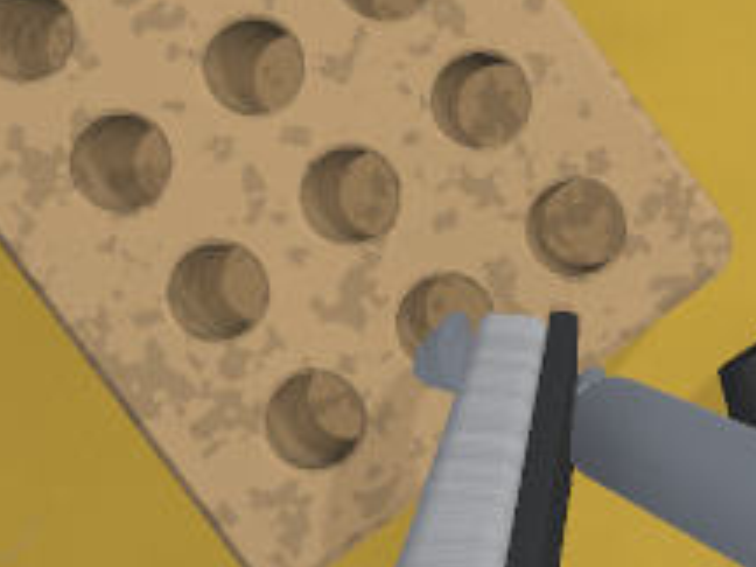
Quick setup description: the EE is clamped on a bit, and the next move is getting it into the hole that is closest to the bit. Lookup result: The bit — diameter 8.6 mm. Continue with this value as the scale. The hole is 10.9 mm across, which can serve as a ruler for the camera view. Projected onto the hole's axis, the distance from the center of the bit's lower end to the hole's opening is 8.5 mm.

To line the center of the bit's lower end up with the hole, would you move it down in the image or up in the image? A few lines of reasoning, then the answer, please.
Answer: Leading end at (441, 346), hole at (443, 325)
Gap along the axis ≈ 8.5 mm
Pushed straight in, it lands at (452, 338)
Its miss has a component of 13.6 px down in the image
Scale that way ≈ 8.85 px/mm
Offset = 13.6 / 8.85 = 1.5 mm
=> up
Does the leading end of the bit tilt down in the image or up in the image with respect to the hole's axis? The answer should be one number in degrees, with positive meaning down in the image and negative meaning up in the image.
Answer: -2
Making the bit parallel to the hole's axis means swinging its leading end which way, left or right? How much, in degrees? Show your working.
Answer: Leading end at (441, 346)
50 mm back along its center line: (599, 422)
If it were straight, that would be at (352, 410)
The difference has a component of 241.5 px right
At about 12.4 px/mm, that's 241.5 / 12.4 = 19.5 mm
Its rear end leans asin(19.5 / 50) = 23° that way, so its leading end points left
=> 23 deg right
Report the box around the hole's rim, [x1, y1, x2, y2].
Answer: [394, 276, 491, 373]
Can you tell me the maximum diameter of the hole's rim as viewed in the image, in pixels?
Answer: 98
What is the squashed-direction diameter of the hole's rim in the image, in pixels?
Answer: 96
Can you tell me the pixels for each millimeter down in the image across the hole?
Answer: 8.8
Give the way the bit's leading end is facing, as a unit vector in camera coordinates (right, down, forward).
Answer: [-0.45, 0.00, 0.89]
